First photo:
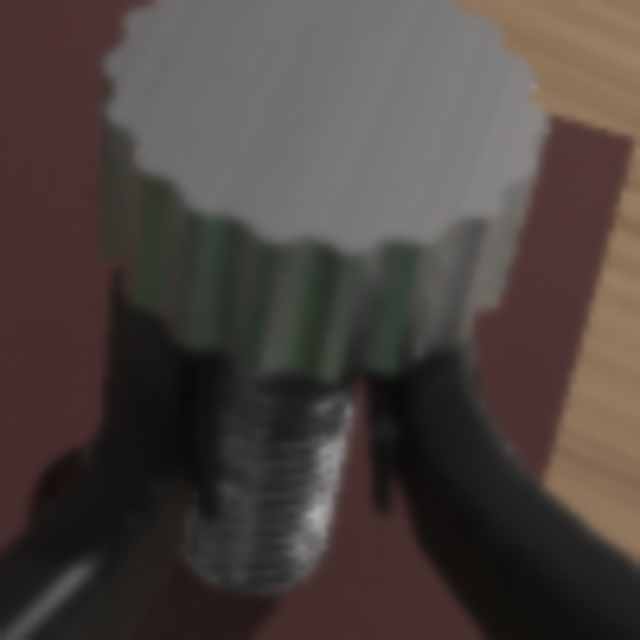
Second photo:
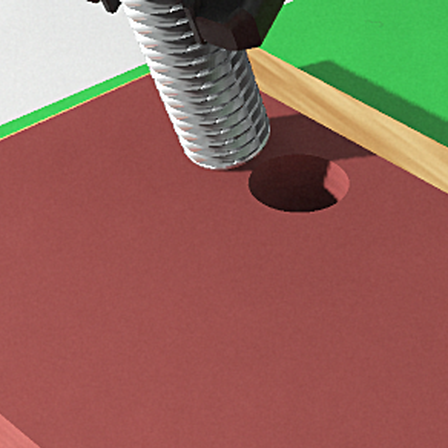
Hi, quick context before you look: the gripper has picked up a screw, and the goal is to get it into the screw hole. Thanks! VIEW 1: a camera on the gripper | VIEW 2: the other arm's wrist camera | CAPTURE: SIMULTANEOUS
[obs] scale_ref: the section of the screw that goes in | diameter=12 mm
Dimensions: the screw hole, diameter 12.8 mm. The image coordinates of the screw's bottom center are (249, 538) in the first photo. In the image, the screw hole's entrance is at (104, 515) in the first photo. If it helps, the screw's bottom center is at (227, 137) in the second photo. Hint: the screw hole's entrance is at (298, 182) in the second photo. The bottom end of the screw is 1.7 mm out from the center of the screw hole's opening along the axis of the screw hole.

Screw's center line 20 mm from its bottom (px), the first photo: (277, 374)
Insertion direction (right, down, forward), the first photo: [-0.05, 0.46, 0.89]
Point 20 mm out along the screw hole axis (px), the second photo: (295, 39)
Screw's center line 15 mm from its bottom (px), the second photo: (195, 51)
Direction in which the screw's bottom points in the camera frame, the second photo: [0.09, 0.51, 0.85]
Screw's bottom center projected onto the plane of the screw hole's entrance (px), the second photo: (228, 148)
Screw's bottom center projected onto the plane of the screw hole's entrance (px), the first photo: (248, 545)

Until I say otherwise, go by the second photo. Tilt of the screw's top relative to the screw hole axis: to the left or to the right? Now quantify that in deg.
11° left

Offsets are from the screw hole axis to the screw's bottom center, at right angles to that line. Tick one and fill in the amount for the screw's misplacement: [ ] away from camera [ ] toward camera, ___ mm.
Away from camera, 7.9 mm

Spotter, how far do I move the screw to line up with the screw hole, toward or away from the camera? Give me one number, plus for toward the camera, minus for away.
+7.9 mm

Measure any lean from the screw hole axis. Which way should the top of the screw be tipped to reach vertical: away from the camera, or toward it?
away

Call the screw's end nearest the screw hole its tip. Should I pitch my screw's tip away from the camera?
No.
